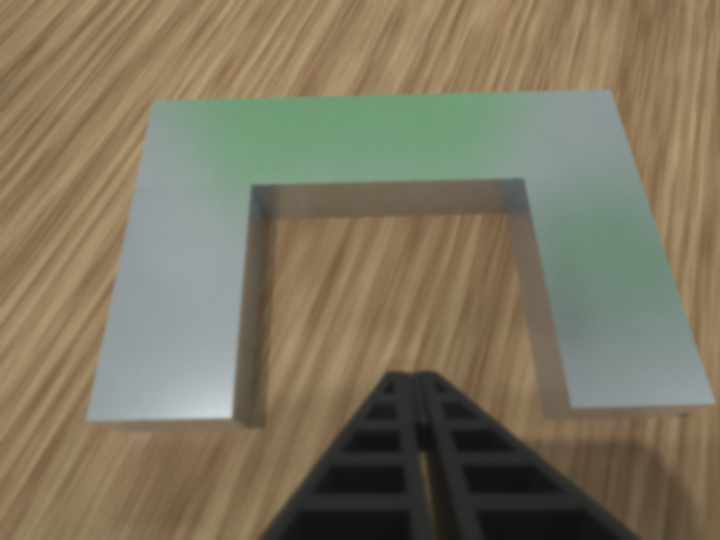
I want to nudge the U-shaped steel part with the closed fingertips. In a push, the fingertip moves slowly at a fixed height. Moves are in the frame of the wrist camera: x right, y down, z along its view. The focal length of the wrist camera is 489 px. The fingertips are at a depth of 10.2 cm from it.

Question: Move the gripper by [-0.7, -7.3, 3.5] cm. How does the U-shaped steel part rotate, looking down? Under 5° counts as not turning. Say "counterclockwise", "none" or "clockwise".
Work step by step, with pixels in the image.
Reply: The push goes from [410, 386] to [370, 94].
In the image, it goes mostly up.
The center of mass is at [387, 218]. Projected to the push's height, it's at [387, 212].
The push's line passes through the center of mass.
Pushing up, through the center of mass, slides it with almost no turn.
Answer: none

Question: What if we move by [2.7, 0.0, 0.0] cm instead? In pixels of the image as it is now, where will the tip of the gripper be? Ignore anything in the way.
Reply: [542, 386]

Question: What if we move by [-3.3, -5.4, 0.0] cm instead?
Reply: [253, 125]
